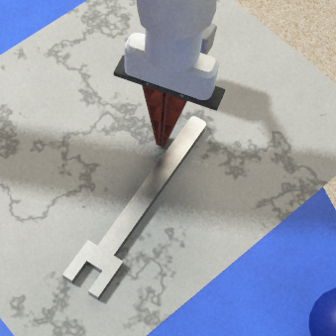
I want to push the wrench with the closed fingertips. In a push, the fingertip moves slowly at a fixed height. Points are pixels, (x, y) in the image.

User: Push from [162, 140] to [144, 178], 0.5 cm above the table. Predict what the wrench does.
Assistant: It slides along with almost no turn.
